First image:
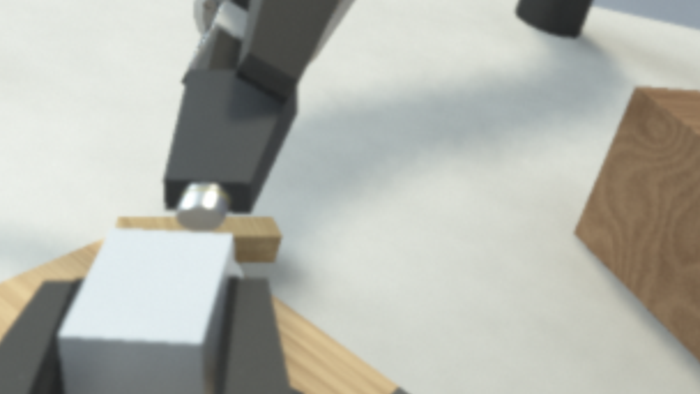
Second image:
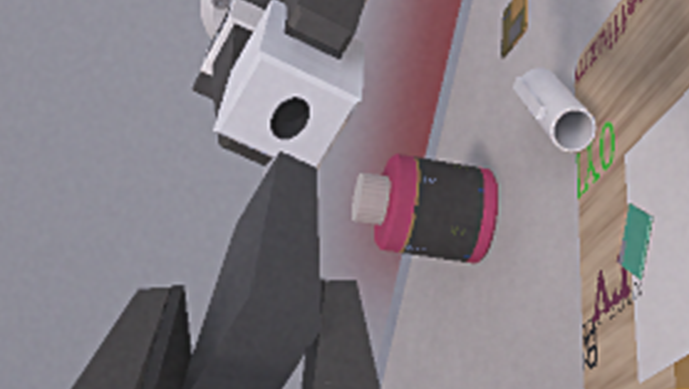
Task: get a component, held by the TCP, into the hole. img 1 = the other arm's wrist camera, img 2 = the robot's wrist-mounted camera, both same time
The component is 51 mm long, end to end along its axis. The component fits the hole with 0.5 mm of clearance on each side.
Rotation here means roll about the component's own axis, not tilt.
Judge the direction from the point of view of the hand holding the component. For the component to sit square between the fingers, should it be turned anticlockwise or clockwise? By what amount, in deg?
Anticlockwise, 31 degrees
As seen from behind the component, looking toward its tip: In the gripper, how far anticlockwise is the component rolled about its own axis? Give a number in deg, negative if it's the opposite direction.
-31
